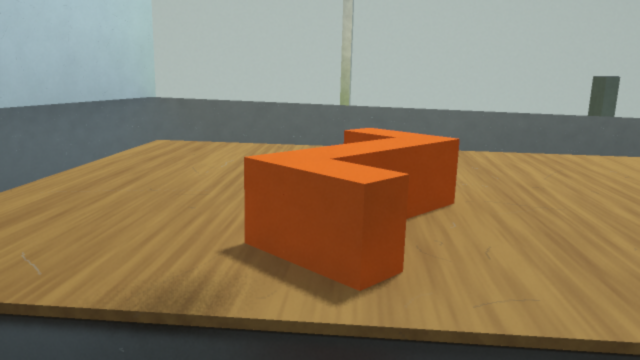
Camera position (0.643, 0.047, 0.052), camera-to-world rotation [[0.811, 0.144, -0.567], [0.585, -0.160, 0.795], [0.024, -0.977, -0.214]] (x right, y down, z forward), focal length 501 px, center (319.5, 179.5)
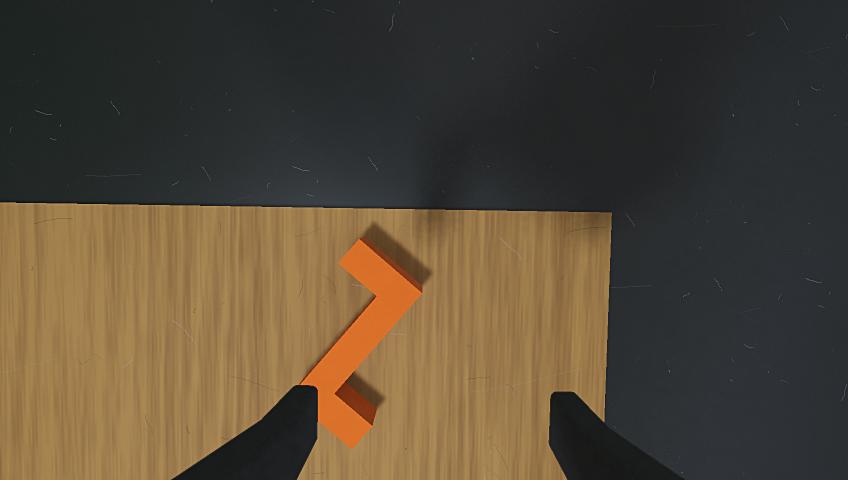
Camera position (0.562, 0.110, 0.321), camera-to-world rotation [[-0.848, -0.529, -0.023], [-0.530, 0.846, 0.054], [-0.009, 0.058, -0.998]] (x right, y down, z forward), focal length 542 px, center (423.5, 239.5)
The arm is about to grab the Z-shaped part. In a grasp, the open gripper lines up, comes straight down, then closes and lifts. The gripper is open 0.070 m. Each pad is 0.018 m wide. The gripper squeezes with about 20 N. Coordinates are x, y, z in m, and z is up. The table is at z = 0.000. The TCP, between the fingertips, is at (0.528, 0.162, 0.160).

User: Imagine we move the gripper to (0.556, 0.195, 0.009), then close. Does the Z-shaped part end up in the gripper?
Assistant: Yes

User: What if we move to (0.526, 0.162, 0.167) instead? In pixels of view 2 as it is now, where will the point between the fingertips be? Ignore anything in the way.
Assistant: (439, 429)

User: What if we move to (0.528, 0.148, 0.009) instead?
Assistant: (444, 296)

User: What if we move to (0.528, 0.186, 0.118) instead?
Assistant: (400, 425)

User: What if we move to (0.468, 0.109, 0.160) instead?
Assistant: (697, 375)

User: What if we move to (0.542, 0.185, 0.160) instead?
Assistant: (355, 454)
